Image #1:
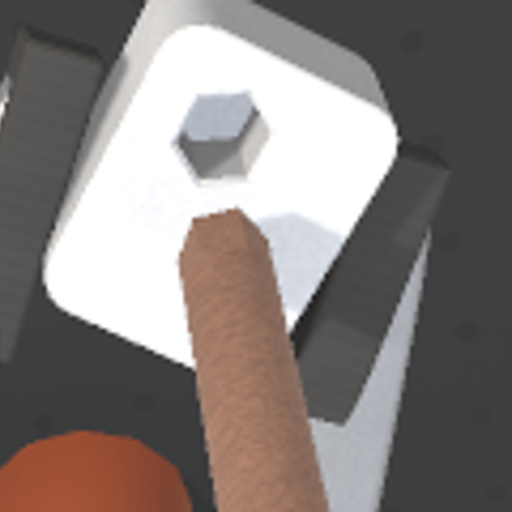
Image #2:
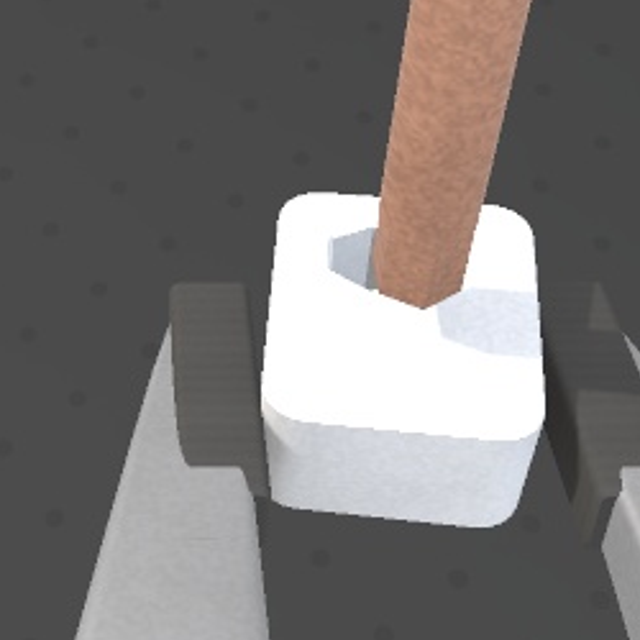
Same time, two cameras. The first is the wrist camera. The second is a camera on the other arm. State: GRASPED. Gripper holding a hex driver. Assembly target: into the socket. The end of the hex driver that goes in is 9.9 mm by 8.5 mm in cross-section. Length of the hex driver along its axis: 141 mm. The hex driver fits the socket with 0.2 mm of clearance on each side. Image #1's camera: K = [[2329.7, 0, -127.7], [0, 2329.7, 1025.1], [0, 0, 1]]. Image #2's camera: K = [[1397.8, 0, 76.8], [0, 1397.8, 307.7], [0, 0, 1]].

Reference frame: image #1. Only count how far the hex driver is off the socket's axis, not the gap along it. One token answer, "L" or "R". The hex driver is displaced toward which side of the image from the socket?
L

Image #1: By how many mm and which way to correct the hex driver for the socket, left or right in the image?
2.9 mm right

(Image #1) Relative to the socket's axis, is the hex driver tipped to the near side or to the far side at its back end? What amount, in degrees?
1.5° to the far side

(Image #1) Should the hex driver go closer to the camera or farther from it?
Closer

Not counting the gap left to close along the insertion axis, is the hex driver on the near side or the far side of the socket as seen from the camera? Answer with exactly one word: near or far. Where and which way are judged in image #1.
far

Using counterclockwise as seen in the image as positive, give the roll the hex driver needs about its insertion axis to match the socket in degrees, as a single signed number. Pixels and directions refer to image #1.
-9.1

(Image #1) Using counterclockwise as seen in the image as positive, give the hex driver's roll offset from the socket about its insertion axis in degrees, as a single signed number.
9.1
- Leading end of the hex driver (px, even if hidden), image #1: (221, 247)
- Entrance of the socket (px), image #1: (224, 139)
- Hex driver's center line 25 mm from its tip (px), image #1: (243, 355)
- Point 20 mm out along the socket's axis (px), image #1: (243, 213)
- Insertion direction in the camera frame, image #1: [0.02, -0.66, 0.75]
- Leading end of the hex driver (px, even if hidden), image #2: (415, 278)
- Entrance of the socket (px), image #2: (372, 254)
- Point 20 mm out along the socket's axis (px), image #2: (392, 117)
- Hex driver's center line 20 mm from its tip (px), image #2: (443, 137)
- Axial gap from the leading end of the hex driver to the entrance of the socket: 5.6 mm
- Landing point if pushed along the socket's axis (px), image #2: (408, 313)
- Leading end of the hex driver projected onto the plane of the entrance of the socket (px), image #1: (217, 226)

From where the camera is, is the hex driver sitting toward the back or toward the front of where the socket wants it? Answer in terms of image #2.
front

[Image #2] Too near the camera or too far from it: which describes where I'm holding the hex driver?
Too near the camera.
